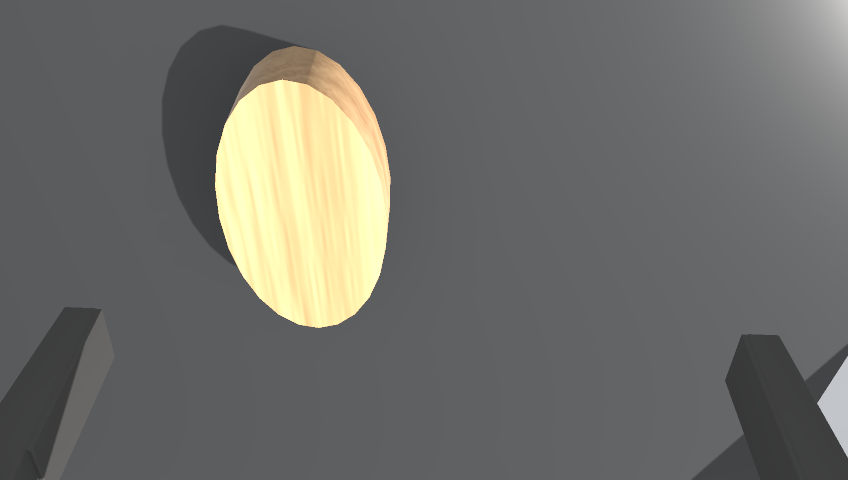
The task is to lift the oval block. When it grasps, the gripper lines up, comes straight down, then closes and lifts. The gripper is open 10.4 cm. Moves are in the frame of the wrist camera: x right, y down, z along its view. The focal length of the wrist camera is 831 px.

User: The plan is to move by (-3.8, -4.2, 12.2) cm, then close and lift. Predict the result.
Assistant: It's held firmly, and lifts cleanly.
